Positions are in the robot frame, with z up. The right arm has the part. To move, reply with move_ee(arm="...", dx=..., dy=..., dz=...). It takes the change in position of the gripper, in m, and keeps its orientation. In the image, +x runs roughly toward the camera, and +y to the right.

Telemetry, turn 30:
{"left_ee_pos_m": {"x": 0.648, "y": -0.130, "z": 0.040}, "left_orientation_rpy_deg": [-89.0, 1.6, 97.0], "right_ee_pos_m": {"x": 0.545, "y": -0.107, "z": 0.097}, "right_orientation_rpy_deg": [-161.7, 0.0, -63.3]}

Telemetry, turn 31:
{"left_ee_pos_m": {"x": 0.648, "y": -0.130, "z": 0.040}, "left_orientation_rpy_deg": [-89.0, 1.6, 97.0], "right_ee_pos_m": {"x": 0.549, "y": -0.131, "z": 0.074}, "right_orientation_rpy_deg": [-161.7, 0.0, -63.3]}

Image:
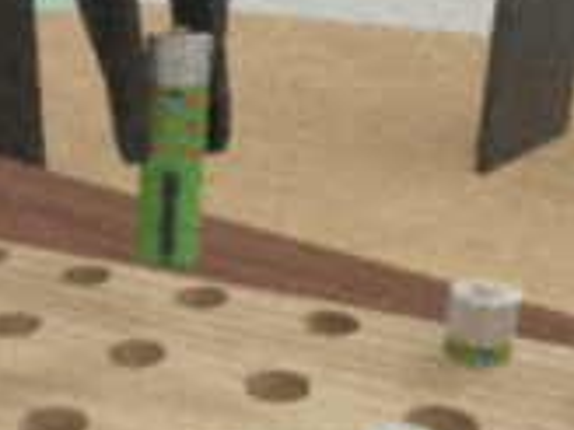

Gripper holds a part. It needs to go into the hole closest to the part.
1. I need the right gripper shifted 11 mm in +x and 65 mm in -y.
move_ee(arm="right", dx=0.011, dy=-0.065, dz=0.000)
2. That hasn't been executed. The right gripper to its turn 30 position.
move_ee(arm="right", dx=-0.004, dy=0.024, dz=0.023)
